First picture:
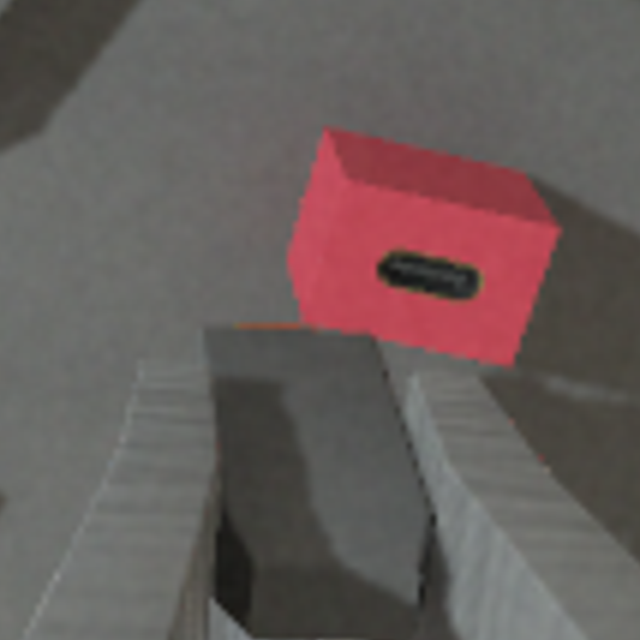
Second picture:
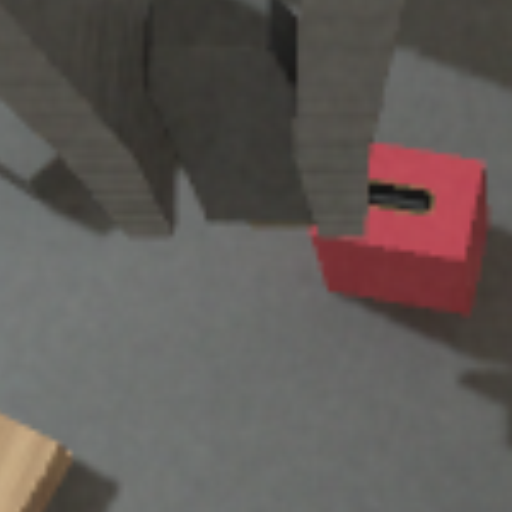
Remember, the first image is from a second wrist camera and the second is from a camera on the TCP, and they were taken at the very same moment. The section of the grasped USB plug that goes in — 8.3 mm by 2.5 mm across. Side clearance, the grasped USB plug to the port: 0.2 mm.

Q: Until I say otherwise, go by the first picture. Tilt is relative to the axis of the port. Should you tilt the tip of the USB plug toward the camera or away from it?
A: away
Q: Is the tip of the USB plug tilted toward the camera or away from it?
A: toward
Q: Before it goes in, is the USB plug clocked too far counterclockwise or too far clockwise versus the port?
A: counterclockwise
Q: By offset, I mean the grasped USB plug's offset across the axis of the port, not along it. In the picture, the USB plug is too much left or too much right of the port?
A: Too much left
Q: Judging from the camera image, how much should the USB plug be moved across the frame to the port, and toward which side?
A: 14.1 mm toward the right
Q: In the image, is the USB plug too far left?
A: Yes
